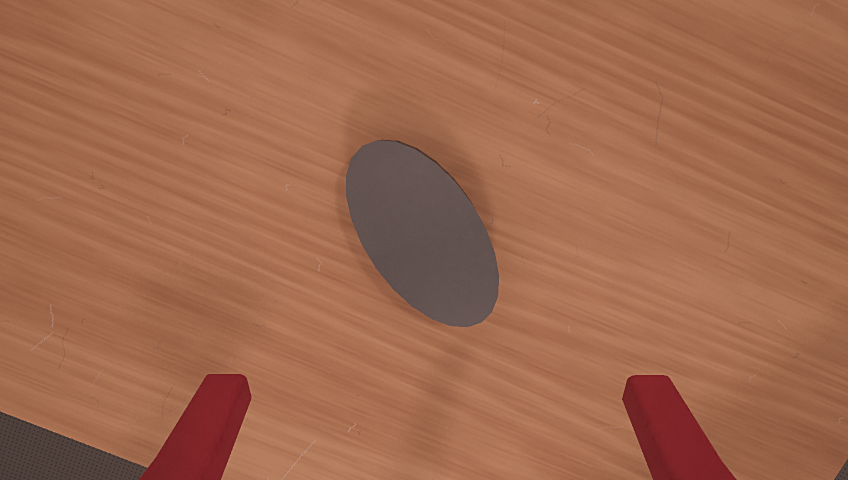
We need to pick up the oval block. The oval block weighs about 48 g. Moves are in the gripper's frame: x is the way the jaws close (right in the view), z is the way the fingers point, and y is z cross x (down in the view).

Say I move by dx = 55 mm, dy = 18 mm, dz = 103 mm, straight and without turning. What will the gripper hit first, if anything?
The oval block
